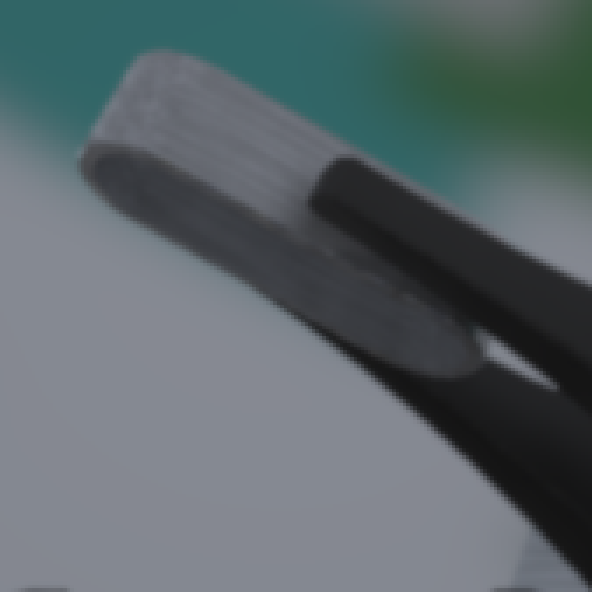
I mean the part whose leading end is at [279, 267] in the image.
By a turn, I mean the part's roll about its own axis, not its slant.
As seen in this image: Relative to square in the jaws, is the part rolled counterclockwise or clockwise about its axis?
counterclockwise
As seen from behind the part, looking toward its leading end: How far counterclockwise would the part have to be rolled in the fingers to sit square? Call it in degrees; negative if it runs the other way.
4.0
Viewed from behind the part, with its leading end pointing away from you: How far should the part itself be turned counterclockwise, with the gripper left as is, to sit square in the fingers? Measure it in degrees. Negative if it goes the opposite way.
4.0
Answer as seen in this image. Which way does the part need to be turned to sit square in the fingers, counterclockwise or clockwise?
clockwise
